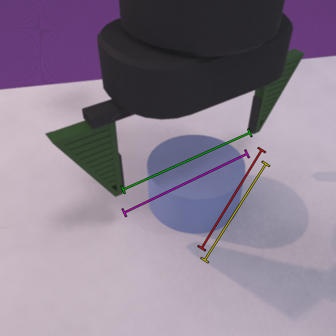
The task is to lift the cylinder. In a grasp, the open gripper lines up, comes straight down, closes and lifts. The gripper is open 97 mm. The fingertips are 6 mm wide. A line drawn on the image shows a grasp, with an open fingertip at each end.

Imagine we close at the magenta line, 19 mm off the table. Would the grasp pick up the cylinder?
Yes.
